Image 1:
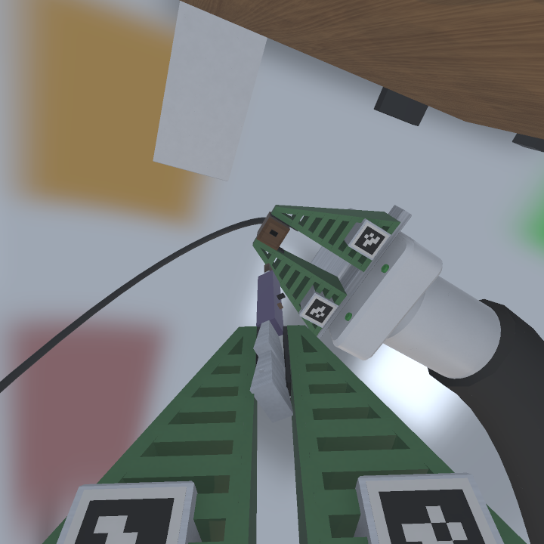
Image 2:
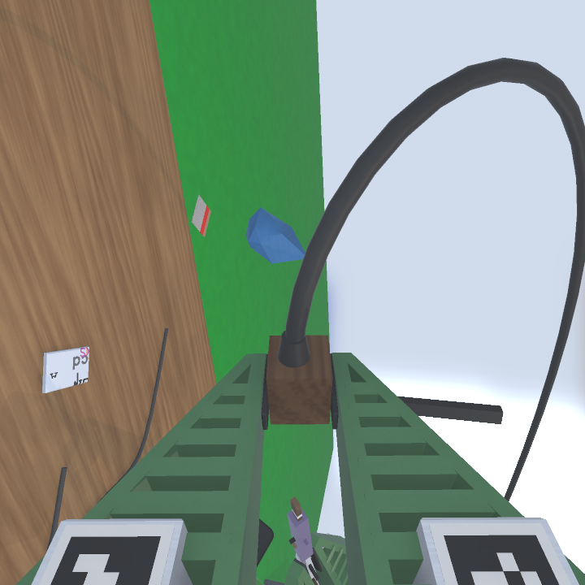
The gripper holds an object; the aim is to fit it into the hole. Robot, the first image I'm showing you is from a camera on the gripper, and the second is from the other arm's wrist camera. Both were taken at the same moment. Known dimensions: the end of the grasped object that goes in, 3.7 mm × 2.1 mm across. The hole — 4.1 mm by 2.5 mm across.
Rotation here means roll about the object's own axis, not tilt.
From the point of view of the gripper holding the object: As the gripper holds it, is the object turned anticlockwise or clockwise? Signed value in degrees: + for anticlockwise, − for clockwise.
25
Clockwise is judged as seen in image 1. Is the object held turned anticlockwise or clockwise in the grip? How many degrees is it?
anticlockwise, 25°
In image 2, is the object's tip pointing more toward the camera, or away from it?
toward
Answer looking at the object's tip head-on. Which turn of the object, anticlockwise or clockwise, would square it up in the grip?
anticlockwise
